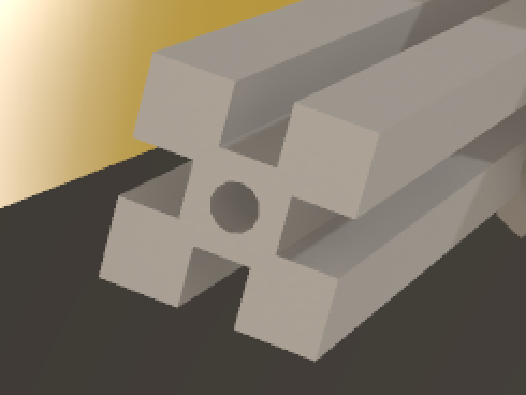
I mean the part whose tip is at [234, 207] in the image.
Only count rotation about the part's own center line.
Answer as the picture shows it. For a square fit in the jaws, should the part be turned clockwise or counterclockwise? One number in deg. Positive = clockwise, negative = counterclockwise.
+23
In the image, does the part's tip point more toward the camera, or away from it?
Toward
